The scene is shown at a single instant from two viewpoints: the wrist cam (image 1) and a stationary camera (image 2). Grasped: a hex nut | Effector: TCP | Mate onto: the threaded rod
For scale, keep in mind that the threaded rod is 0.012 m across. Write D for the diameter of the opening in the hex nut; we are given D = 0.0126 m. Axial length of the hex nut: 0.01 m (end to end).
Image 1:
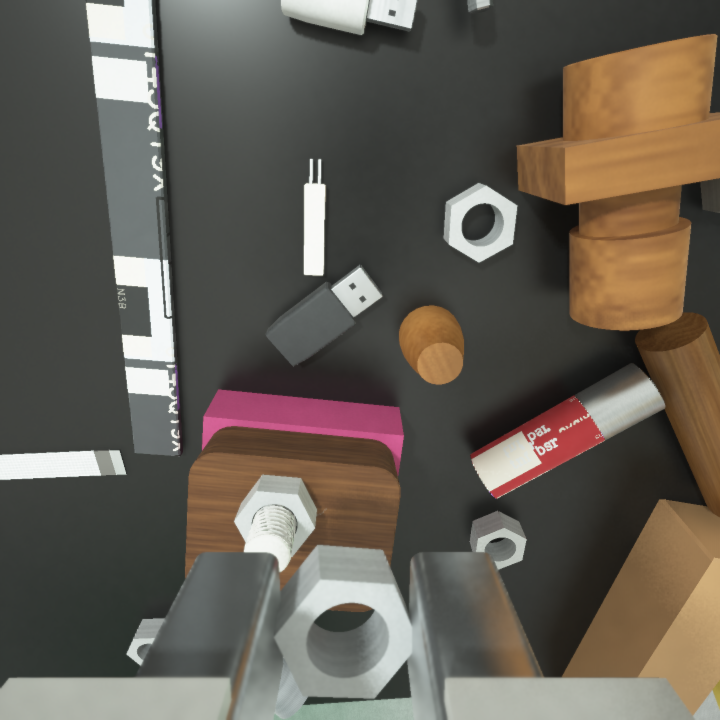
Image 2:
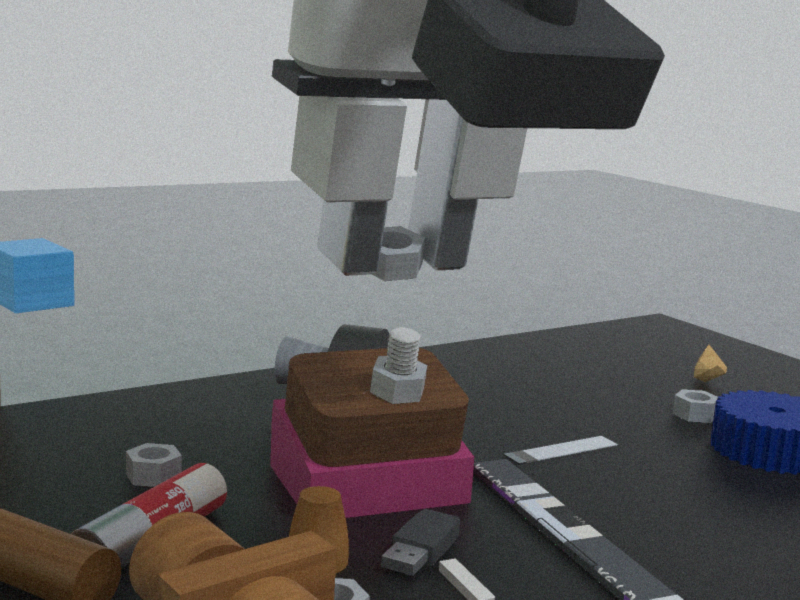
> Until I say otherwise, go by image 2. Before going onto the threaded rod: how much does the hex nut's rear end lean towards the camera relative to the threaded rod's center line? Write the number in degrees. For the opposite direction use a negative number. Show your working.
Leading end at (391, 266)
10 mm back along its center line: (393, 240)
If it were straight, that would be at (395, 239)
The difference has a component of 1.2 px closer to the camera
At about 1.07 px/mm, that's 1.2 / 1.07 = 1.1 mm
Its rear end leans asin(1.1 / 10) = 6° that way, so its leading end points farther from the camera
So: 6
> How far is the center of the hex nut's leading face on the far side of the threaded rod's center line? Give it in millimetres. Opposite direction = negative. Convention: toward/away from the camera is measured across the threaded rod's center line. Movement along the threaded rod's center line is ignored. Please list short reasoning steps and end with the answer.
Image 2: leading end at (391, 266), threaded rod at (405, 334)
Image 1: leading end at (341, 598), threaded rod at (266, 556)
Let g be the gap along the axis, d the offset away from image 2's camera, and s the offset to the right in image 2
s ≈ -8.1 mm
In image 2 it looks 22.1 mm out along the axis: 0.9 g + 0.44 d = 22.1
In image 1 it looks 4.1 mm out along the axis: 0.58 g + 0.79 d - 0.22 s = 4.1
Solving: g = 36.1 mm, d = -23.5 mm
So: -23.5
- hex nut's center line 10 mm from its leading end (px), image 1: (347, 639)
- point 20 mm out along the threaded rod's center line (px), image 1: (252, 614)
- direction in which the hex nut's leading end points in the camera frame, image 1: [-0.12, -0.16, 0.98]
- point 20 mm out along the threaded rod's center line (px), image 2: (412, 285)
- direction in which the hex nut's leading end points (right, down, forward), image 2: [-0.07, 0.86, 0.51]
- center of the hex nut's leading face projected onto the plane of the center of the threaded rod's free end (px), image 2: (379, 359)
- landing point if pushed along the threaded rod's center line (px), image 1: (342, 495)
